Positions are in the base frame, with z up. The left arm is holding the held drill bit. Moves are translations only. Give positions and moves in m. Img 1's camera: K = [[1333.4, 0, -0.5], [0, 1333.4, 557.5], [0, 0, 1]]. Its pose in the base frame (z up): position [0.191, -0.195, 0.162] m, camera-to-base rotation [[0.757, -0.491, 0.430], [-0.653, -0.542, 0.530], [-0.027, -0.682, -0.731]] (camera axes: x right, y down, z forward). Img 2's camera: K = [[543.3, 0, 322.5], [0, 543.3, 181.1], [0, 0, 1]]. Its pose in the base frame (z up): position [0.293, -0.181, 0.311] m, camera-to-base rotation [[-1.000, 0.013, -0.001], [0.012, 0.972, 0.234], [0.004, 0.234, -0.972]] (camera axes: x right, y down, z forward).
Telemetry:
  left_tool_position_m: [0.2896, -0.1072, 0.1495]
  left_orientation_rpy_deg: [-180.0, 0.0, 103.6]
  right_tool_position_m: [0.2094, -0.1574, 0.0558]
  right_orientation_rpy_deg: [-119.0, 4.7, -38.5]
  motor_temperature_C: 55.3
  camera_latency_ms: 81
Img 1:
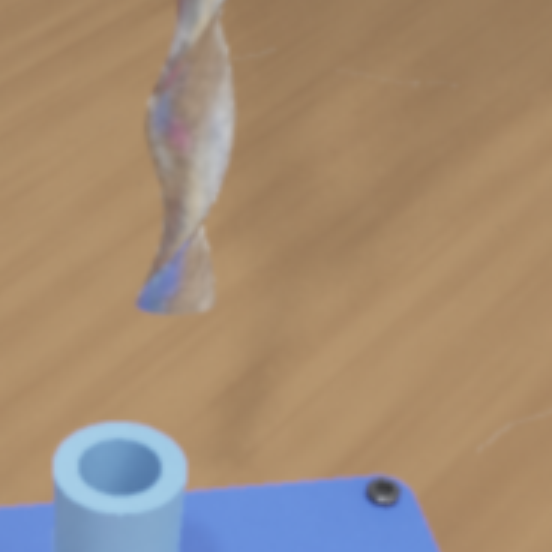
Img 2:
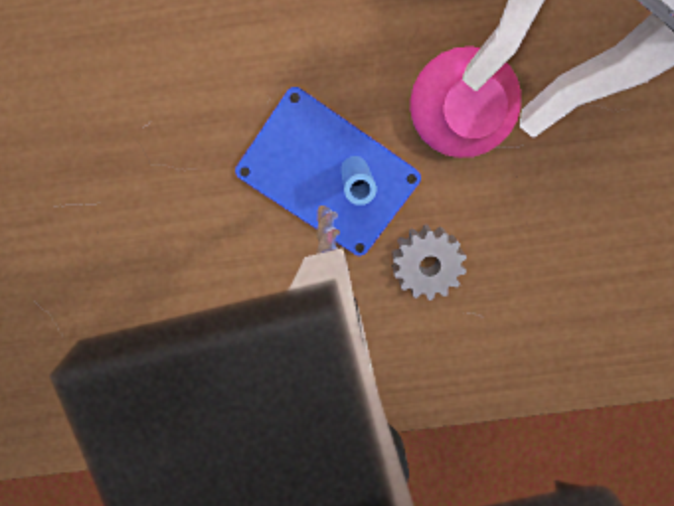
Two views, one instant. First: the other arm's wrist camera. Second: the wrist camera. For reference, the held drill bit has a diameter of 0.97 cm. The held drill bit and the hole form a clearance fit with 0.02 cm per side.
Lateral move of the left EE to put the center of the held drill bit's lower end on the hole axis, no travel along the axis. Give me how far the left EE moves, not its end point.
[-0.0164, -0.0080, 0.0000]
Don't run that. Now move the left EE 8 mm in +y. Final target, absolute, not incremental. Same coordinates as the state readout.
[0.2896, -0.0992, 0.1495]
